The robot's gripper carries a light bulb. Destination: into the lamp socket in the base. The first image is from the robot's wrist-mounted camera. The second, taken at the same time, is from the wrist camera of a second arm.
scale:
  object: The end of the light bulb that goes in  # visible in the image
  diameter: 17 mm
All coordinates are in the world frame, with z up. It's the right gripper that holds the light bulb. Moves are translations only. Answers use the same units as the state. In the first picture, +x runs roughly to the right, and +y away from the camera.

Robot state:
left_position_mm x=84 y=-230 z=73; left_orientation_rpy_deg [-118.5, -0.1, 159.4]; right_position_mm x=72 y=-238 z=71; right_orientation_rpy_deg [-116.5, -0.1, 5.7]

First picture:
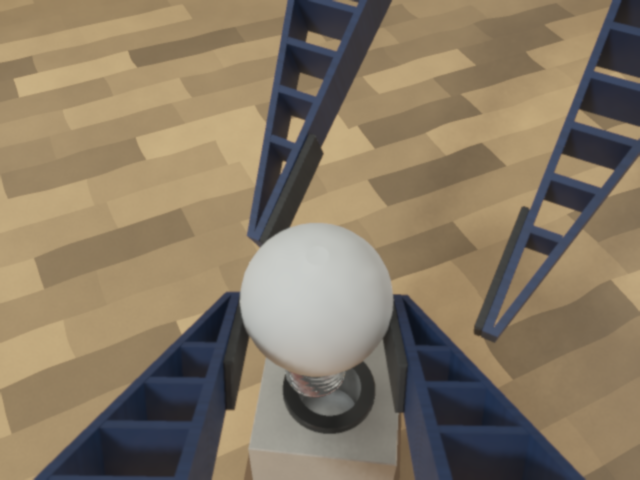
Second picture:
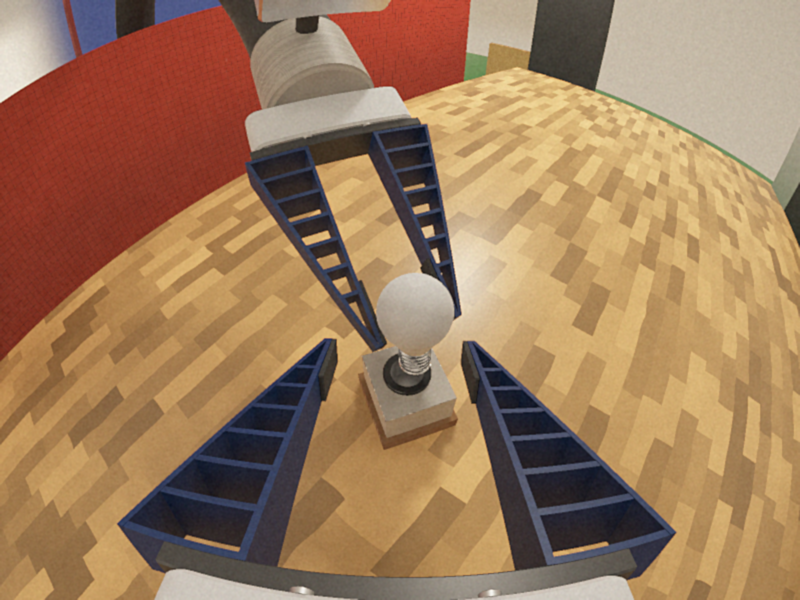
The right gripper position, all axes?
x=72 y=-238 z=71
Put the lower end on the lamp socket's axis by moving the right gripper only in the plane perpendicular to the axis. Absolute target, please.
x=76 y=-238 z=71
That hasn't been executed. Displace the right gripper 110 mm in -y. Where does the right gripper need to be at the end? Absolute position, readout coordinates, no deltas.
x=72 y=-348 z=71
